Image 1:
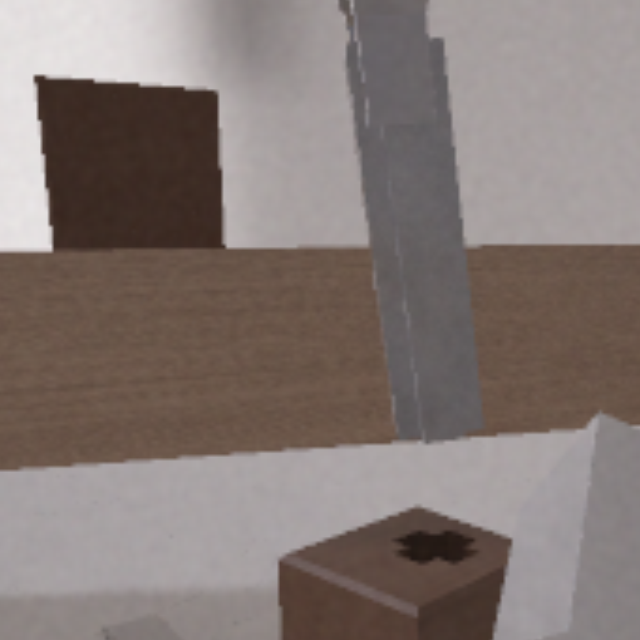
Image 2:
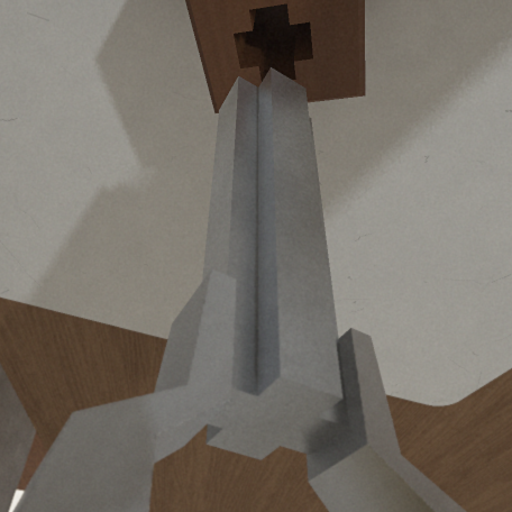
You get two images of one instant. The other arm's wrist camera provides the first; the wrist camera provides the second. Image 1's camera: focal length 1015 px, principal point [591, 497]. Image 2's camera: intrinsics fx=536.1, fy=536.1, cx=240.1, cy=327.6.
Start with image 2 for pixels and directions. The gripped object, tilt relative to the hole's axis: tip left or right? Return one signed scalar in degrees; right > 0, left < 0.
-4

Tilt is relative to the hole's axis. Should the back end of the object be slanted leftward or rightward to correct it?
It should be slanted leftward.

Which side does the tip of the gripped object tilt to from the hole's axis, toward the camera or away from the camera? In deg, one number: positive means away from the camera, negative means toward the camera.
7

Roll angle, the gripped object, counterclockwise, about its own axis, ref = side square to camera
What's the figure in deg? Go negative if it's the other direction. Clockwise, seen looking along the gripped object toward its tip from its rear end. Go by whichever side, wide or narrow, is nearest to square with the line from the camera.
-32
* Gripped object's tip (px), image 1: [439, 429]
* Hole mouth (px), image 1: [436, 546]
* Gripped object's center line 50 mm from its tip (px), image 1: [415, 238]
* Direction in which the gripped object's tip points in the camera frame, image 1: [0.06, 0.93, 0.37]
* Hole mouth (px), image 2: [273, 46]
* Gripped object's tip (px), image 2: [265, 114]
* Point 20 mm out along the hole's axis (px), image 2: [269, 83]
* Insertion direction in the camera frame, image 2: [0.10, -0.83, 0.56]
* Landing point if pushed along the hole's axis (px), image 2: [273, 46]
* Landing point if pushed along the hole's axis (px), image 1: [436, 546]

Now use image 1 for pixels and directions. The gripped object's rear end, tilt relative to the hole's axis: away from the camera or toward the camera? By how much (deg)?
0°

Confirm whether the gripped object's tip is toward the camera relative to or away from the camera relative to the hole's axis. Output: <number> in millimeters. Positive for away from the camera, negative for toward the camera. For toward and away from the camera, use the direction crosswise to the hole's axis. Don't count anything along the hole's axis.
0
